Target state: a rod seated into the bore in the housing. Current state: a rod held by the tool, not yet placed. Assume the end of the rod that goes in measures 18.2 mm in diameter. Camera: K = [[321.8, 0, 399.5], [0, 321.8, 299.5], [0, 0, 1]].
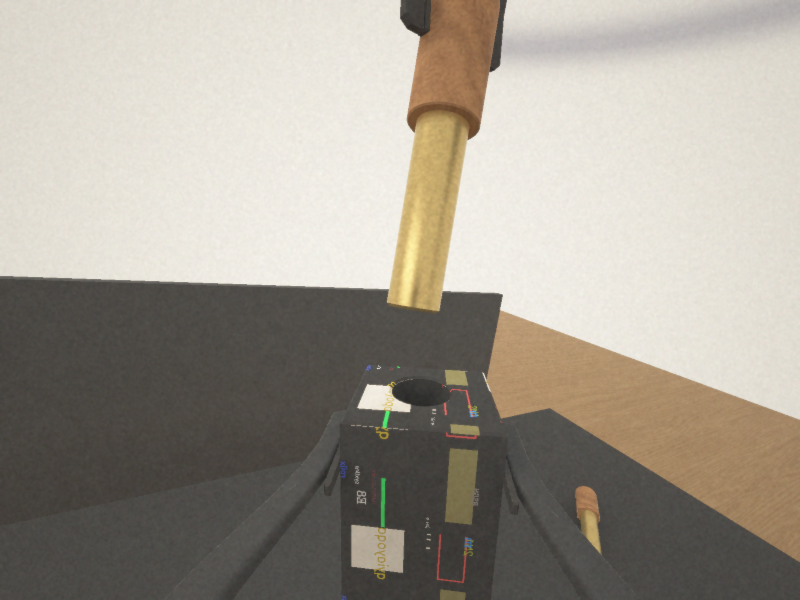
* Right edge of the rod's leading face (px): (435, 313)
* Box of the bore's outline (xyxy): [391, 376, 450, 405]

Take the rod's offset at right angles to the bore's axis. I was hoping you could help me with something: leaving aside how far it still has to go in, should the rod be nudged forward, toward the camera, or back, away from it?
back
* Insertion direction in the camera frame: [-0.03, 0.98, 0.20]
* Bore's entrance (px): (421, 389)
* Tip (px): (412, 309)
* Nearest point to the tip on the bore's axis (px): (424, 307)
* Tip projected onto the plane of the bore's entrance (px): (409, 393)
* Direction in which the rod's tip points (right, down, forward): [-0.16, 0.99, 0.01]
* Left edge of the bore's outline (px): (391, 387)

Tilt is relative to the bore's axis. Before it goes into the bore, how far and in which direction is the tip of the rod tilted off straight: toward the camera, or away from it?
12° toward the camera

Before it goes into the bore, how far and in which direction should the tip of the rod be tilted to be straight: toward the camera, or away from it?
12° away from the camera

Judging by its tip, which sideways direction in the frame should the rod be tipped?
Right

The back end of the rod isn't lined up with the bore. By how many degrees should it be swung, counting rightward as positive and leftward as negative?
-7°
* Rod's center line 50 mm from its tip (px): (436, 165)

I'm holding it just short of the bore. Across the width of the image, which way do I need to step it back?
To the right.

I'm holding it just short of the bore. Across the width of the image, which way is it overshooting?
To the left.
